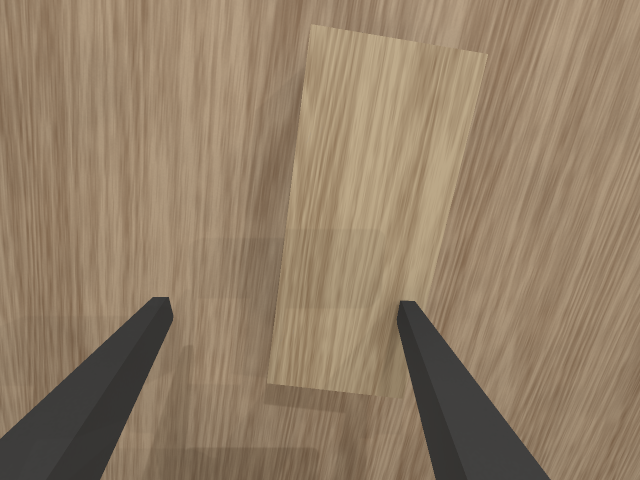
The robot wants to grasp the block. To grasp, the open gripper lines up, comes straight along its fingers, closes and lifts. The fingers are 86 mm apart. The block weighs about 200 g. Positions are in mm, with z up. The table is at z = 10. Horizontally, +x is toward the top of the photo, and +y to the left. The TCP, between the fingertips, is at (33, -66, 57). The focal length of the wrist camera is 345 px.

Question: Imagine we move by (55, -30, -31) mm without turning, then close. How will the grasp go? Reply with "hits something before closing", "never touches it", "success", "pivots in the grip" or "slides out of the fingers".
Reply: success

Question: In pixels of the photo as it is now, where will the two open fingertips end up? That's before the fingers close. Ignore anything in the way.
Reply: (256, 153) and (458, 158)

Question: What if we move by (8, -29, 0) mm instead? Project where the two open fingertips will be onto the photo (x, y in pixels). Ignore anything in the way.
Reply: (247, 285) and (476, 289)

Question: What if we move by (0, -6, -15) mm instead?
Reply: (199, 290) and (404, 294)
